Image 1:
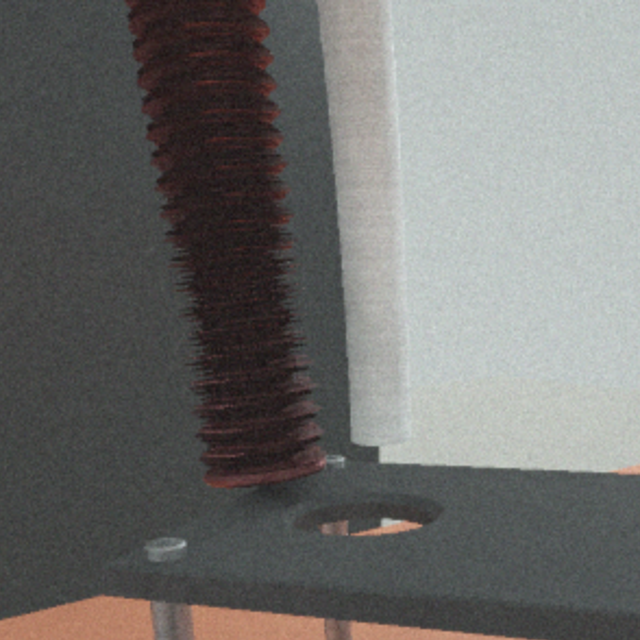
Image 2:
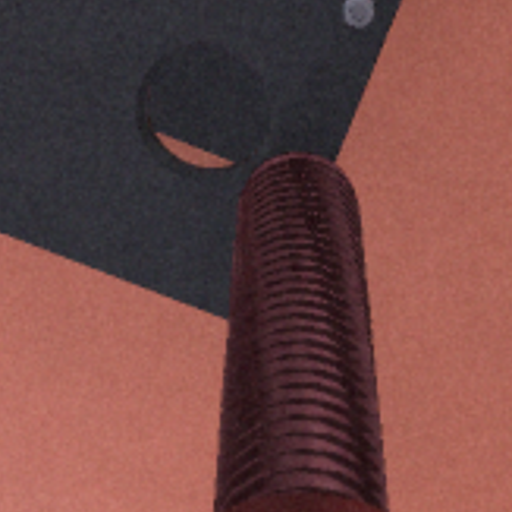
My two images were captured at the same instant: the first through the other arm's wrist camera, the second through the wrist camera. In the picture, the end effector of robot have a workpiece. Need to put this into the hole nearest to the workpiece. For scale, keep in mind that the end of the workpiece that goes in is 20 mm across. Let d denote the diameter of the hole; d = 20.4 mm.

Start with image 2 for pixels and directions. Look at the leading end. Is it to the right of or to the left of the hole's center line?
Right
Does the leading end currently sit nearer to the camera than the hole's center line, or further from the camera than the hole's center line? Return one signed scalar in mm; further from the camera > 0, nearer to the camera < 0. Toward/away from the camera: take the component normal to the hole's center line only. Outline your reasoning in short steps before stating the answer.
Image 2: leading end at (298, 206), hole at (206, 114)
Image 1: leading end at (266, 475), hole at (363, 511)
Let g be the gap along the axis, d the offset away from image 2's camera, and s the offset to the right in image 2
s ≈ 18.9 mm
In image 2 it looks 6.6 mm out along the axis: 0.31 g + 0.94 d - 0.12 s = 6.6
In image 1 it looks 6.4 mm out along the axis: 0.97 g + 0.24 d + 0.09 s = 6.4
Solving: g = 2.7 mm, d = 8.5 mm
So: 8.5
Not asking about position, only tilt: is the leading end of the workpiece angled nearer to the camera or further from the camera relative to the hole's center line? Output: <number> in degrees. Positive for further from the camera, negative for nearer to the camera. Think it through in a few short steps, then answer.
Leading end at (298, 206)
50 mm back along its center line: (299, 349)
If it were straight, that would be at (266, 335)
The difference has a component of 2.8 px further from the camera
At about 6.83 px/mm, that's 2.8 / 6.83 = 0.4 mm
Its back end leans asin(0.4 / 50) = 0° that way
So: 0
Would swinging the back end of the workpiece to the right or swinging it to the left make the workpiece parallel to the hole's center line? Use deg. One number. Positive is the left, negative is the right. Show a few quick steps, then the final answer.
Leading end at (298, 206)
50 mm back along its center line: (299, 349)
If it were straight, that would be at (266, 335)
The difference has a component of 35.7 px to the right
At about 7.5 px/mm, that's 35.7 / 7.5 = 4.8 mm
Its back end leans asin(4.8 / 50) = 6° that way, so its leading end points to the left
So: 6
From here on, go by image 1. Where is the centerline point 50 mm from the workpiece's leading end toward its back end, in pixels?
(215, 137)
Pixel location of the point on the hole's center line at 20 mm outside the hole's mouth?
(358, 370)
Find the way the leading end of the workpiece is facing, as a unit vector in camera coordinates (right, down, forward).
[0.11, 0.97, 0.21]
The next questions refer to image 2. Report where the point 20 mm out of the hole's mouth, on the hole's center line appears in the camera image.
(188, 152)
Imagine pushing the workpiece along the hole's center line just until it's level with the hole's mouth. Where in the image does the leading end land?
(299, 201)
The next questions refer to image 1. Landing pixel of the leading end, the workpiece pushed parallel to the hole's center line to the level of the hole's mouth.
(267, 491)
